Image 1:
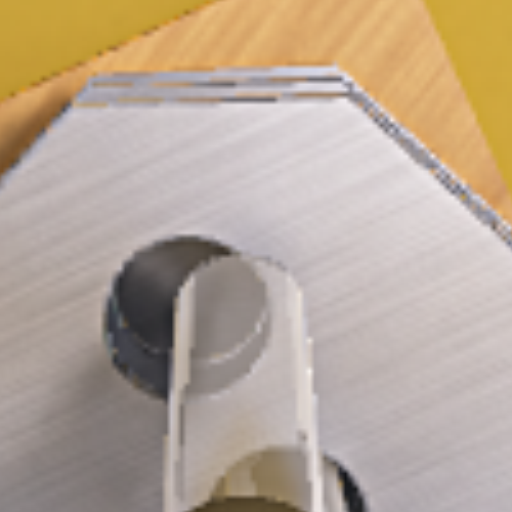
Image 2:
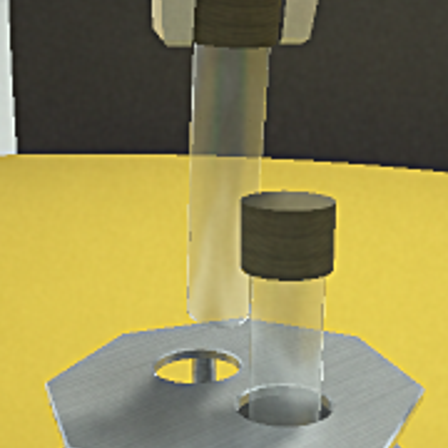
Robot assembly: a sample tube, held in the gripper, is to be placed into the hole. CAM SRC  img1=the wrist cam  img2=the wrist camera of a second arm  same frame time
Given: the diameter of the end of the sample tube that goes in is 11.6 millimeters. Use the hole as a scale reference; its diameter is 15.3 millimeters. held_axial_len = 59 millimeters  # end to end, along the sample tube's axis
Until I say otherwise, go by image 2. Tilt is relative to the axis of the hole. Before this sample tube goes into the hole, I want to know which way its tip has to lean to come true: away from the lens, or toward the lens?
Toward the lens
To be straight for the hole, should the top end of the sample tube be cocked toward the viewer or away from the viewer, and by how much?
Away from the viewer, 10°
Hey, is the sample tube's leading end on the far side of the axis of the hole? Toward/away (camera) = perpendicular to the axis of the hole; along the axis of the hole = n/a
Yes
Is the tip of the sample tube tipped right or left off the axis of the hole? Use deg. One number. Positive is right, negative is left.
-3
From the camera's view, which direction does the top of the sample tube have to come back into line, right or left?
Left
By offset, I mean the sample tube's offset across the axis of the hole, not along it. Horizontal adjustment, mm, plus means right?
-4 mm
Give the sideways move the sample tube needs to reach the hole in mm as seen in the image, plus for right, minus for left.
-4 mm
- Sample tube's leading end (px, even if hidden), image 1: (240, 310)
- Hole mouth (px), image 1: (187, 320)
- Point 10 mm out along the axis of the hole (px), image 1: (185, 345)
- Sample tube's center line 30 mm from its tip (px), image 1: (242, 462)
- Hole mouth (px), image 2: (197, 364)
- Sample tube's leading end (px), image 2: (218, 313)
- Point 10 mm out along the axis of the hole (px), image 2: (195, 311)
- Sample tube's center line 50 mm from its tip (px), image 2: (232, 32)
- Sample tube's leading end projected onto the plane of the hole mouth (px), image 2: (219, 355)
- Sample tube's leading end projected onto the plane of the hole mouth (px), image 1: (240, 291)
